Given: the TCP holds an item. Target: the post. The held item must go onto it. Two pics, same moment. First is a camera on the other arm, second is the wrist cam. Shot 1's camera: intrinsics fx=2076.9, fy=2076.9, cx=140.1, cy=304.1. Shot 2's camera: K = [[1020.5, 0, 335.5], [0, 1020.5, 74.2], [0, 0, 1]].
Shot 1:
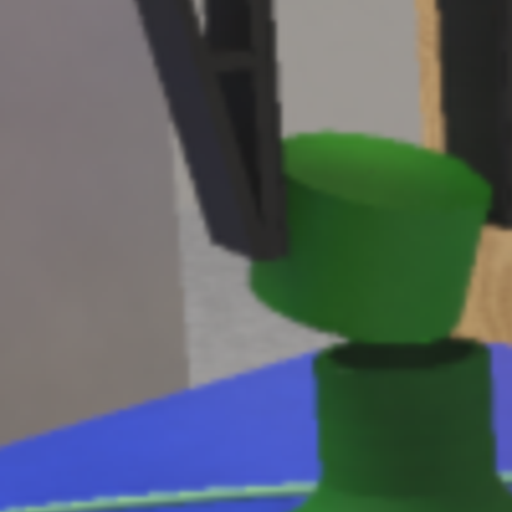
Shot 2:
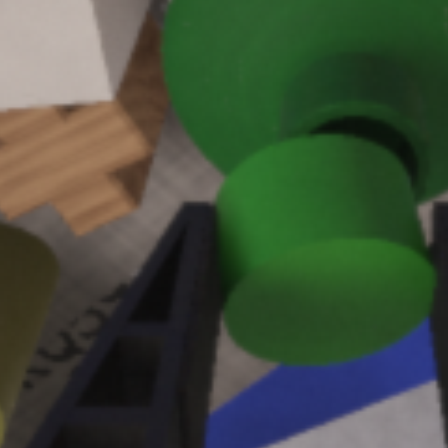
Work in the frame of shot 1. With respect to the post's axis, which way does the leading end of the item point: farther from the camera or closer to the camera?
Farther
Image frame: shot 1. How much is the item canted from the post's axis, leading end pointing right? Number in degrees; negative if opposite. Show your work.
Leading end at (354, 298)
10 mm back along its center line: (369, 226)
If it were straight, that would be at (349, 222)
The difference has a component of 18.8 px right
At about 7.87 px/mm, that's 18.8 / 7.87 = 2.4 mm
Its tail end leans asin(2.4 / 10) = 14° that way, so its leading end points left
So: -14
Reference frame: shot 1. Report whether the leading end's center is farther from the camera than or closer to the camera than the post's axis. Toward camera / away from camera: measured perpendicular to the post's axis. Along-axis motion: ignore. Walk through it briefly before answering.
Shot 1: leading end at (354, 298), post at (401, 351)
Shot 2: leading end at (312, 202), post at (354, 170)
Let g be the gap along the axis, d the offset away from shot 1's camera, and s the offset to the right in shot 1
s ≈ -5.7 mm
In shot 1 it looks 7.2 mm out along the axis: 0.98 g + 0.22 d = 7.2
In shot 2 it looks 4.1 mm out along the axis: 0.55 g - 0.76 d + 0.35 s = 4.1
Solving: g = 7.9 mm, d = -2.3 mm
So: Closer
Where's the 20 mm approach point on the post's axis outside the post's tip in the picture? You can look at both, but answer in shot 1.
(393, 200)
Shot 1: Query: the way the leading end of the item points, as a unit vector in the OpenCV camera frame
[-0.15, 0.91, 0.39]
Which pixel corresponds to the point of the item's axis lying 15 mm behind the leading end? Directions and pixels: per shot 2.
(329, 289)
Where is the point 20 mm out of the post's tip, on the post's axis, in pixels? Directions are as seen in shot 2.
(358, 254)
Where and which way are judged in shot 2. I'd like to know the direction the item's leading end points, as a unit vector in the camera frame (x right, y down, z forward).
[-0.16, -0.68, 0.72]
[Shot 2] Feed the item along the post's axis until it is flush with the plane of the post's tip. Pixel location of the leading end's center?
(313, 171)
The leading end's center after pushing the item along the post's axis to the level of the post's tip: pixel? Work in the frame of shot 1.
(357, 357)
